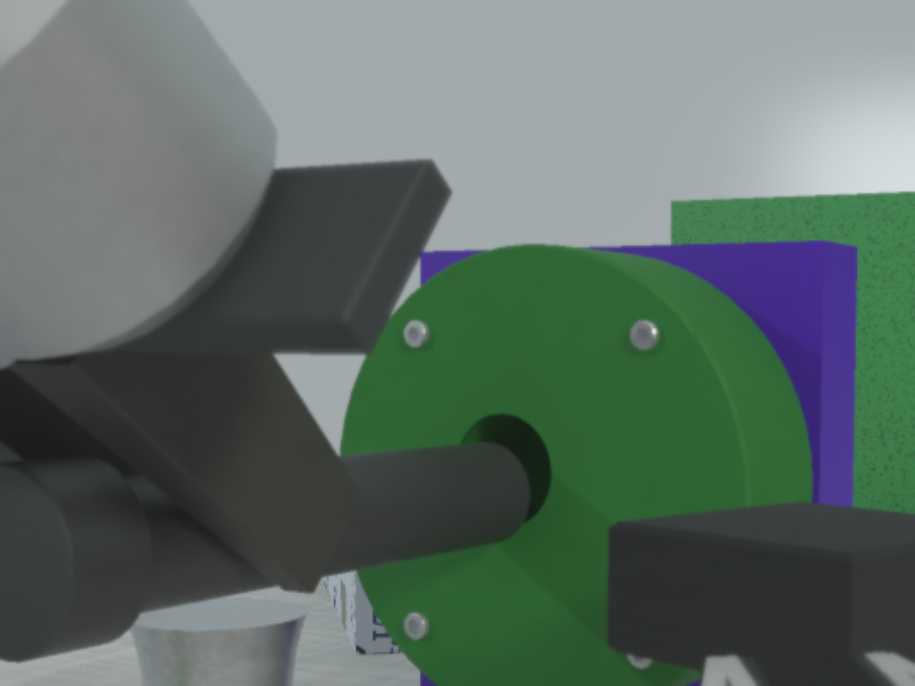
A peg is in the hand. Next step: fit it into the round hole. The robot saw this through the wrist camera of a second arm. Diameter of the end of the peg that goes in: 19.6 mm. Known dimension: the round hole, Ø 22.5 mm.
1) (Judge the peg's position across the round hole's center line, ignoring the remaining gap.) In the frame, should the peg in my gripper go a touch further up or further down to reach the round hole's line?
up
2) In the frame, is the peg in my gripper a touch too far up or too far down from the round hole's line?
down
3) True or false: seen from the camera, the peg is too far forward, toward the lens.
False
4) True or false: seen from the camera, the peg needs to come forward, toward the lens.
True
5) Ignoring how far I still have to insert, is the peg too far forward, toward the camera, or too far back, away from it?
It's too far back.
